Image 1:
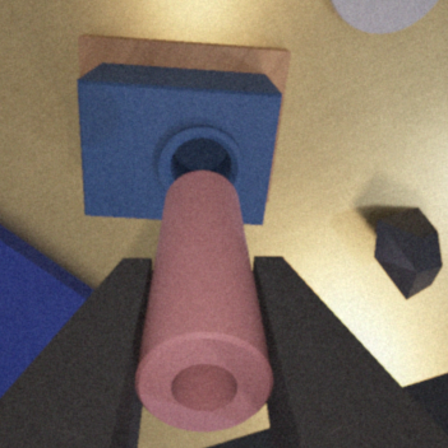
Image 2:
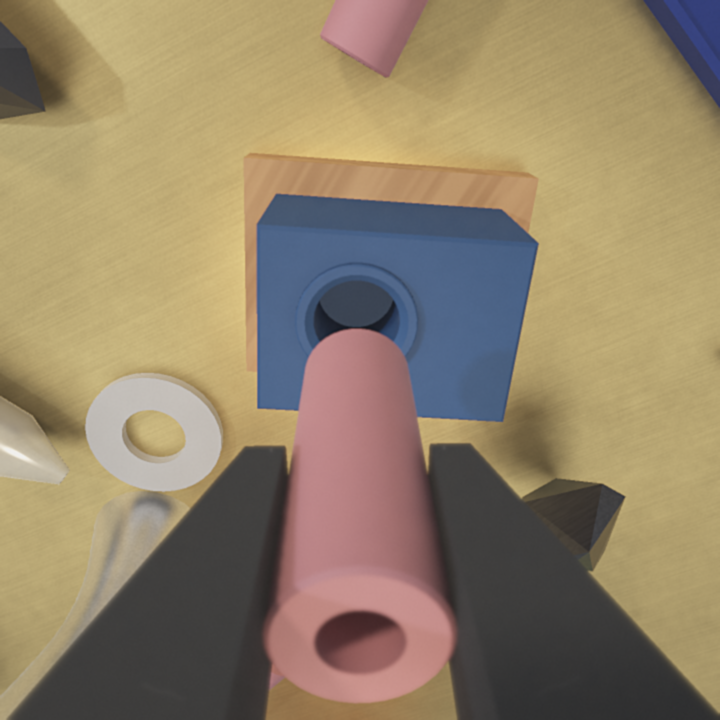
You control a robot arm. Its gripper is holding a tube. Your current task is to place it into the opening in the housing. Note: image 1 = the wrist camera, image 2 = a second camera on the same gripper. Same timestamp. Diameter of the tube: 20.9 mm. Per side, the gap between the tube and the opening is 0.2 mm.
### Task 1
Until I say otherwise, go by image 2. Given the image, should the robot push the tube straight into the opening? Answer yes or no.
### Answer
Yes. It's lined up and straight, so slide it straight in.
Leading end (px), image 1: (201, 205)
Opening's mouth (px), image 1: (201, 169)
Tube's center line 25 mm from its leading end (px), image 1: (202, 253)
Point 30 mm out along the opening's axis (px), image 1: (201, 209)
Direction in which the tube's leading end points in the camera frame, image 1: [-0.01, -0.43, 0.90]
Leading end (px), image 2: (356, 376)
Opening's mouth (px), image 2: (356, 324)
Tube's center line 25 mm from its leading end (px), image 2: (357, 447)
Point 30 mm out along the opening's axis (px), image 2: (357, 382)
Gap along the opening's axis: 27.5 mm
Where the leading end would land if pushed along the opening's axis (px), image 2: (356, 325)
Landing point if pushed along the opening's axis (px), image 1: (201, 169)
